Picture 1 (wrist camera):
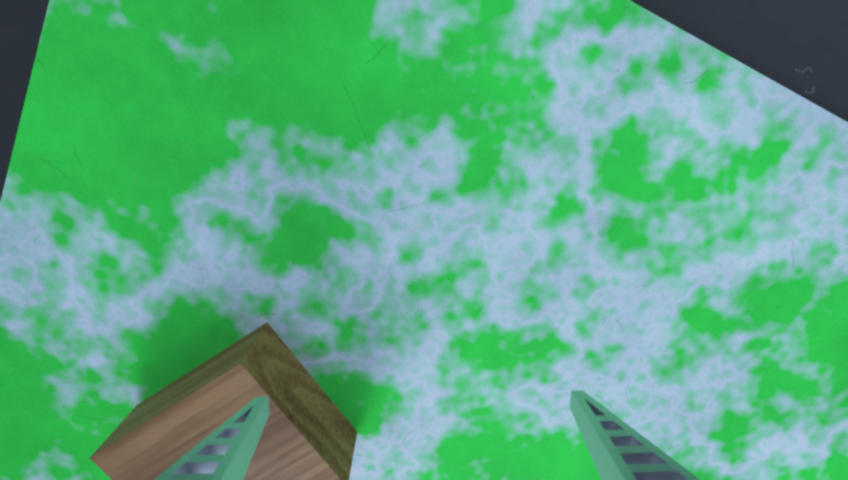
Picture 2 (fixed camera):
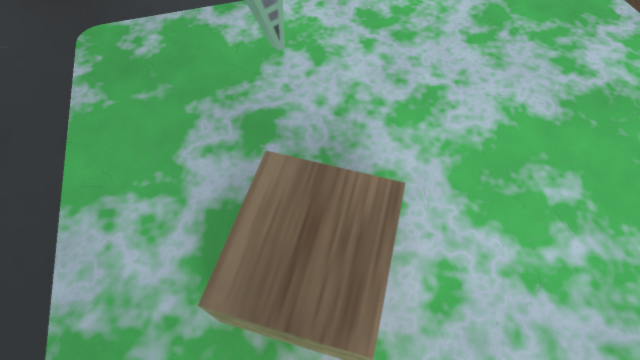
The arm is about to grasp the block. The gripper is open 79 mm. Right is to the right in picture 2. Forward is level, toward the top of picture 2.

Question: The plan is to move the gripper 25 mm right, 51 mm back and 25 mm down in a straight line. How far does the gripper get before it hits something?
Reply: All the way
